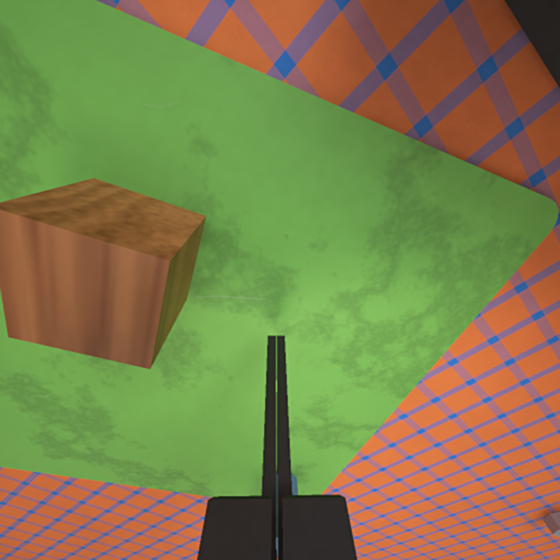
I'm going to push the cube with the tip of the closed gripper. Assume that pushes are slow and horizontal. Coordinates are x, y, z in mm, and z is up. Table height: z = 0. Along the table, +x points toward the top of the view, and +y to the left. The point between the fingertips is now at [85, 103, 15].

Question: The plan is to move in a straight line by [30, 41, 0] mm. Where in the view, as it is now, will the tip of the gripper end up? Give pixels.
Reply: [161, 281]

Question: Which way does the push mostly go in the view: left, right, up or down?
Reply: left

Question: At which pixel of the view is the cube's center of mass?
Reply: [120, 268]

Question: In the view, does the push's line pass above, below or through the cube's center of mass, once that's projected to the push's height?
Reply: Through it

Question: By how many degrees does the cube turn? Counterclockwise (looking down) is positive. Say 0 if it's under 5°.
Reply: 0

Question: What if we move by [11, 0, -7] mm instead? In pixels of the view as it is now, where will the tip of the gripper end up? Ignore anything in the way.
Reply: [276, 312]

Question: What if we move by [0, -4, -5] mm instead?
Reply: [285, 334]
